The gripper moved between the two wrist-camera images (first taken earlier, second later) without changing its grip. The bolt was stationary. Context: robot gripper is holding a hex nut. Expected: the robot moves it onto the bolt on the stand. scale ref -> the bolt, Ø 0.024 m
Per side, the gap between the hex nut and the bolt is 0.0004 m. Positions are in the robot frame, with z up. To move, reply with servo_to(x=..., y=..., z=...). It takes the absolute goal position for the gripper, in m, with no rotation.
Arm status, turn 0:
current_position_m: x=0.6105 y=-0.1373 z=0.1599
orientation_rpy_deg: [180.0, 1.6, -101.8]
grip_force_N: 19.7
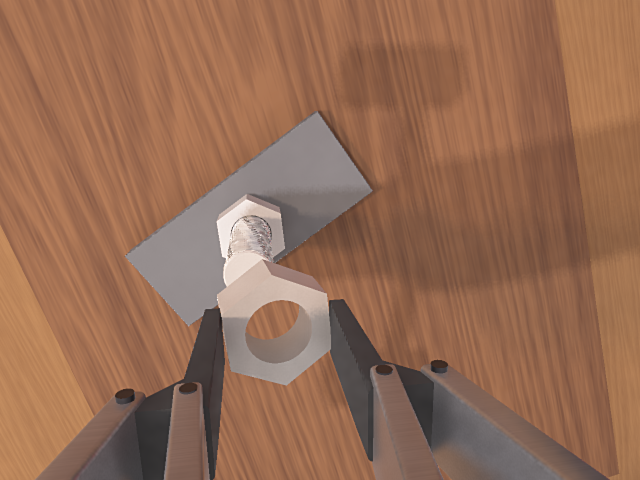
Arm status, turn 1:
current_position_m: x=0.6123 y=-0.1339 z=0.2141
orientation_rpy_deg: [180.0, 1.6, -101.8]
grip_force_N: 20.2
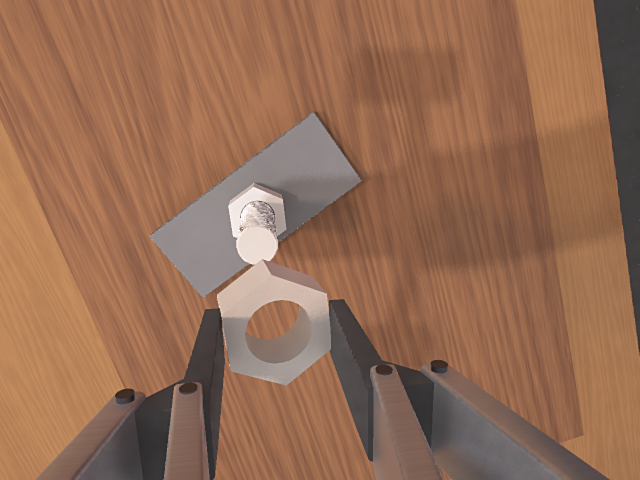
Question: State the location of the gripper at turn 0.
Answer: x=0.6105 y=-0.1373 z=0.1599
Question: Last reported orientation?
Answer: [180.0, 1.6, -101.8]
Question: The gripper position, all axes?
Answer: x=0.6123 y=-0.1339 z=0.2141
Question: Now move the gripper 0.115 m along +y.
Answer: servo_to(x=0.6123, y=-0.0189, z=0.2141)
